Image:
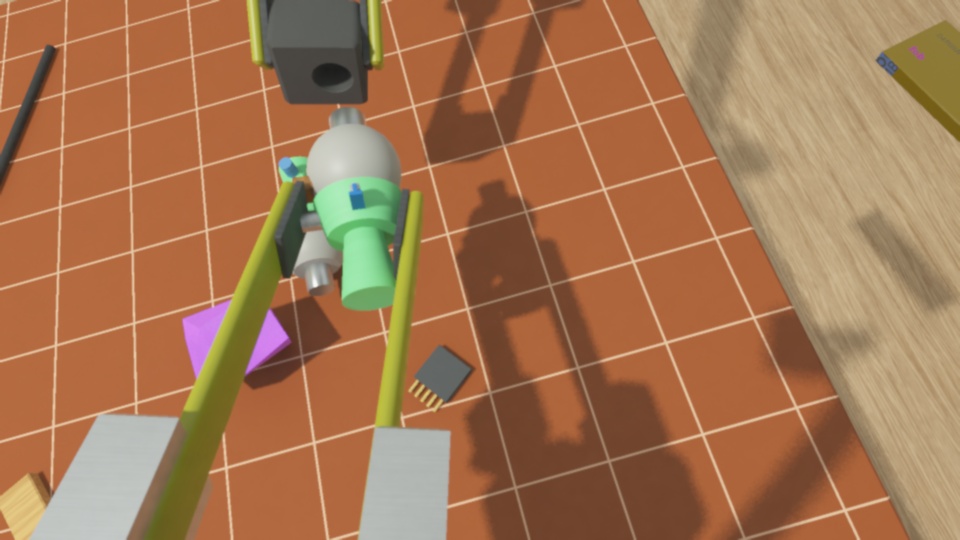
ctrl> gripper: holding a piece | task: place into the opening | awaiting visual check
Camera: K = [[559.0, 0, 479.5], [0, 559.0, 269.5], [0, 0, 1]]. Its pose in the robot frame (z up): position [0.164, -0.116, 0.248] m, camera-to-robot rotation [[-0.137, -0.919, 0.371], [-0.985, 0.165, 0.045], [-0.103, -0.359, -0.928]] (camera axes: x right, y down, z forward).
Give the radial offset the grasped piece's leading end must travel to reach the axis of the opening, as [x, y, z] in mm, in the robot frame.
[0.3, 5.1, 1.0]
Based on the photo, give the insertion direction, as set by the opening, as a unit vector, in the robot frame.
[1.00, -0.05, -0.05]
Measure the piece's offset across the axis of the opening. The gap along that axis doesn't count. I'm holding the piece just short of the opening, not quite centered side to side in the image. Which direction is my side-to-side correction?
Leftward.
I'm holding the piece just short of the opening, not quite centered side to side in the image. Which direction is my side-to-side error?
Rightward.
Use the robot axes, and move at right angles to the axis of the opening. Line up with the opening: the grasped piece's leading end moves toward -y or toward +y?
+y
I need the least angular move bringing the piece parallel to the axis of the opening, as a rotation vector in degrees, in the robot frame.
[0, 1, -7]
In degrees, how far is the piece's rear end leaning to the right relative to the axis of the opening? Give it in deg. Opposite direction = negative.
7.1
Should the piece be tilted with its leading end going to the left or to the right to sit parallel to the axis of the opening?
right
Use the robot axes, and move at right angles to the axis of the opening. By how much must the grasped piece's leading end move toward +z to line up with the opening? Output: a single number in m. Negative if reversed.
0.001
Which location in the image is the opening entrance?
(332, 78)
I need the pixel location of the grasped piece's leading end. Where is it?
(347, 118)
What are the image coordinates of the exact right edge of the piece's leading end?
(364, 118)
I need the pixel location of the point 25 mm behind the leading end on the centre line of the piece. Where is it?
(355, 179)
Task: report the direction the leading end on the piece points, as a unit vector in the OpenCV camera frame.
[-0.21, -0.90, 0.39]
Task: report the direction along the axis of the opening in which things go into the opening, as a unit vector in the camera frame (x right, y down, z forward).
[-0.08, -0.91, 0.41]
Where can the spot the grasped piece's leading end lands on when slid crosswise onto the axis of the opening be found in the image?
(331, 118)
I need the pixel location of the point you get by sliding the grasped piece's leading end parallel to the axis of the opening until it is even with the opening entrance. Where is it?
(347, 78)
